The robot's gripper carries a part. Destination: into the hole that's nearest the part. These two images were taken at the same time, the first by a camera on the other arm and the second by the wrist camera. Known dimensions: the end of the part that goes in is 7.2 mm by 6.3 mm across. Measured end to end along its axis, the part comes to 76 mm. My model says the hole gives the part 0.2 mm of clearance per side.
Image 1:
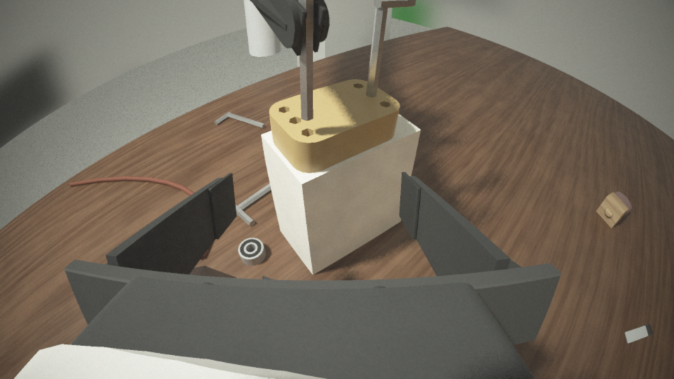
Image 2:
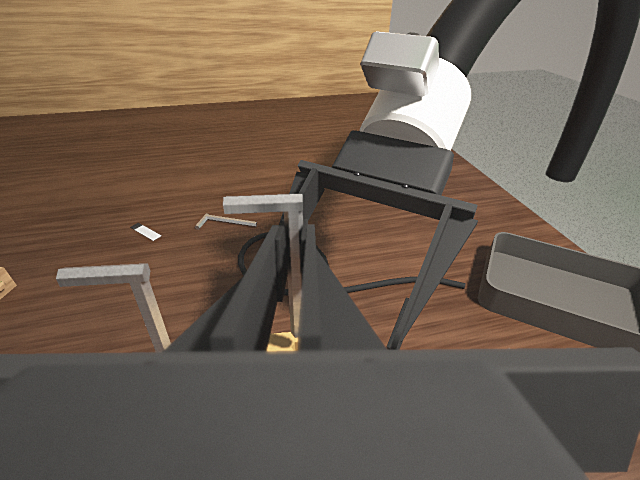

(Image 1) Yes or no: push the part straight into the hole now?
Yes. It's lined up and straight, so slide it straight in.
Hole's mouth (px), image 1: (307, 132)
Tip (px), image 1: (307, 117)
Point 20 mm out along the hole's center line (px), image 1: (306, 101)
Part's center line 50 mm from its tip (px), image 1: (306, 26)
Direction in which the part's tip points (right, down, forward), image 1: [-0.04, 0.67, 0.74]
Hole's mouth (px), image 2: (298, 346)
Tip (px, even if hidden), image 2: (298, 333)
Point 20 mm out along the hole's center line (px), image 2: (297, 318)
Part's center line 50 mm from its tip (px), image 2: (294, 250)
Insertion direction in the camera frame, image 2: [0.00, 0.83, 0.56]
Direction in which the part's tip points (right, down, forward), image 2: [0.00, 0.83, 0.56]
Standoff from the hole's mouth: 9.9 mm
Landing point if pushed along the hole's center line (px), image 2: (298, 346)
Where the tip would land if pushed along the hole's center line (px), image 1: (307, 132)
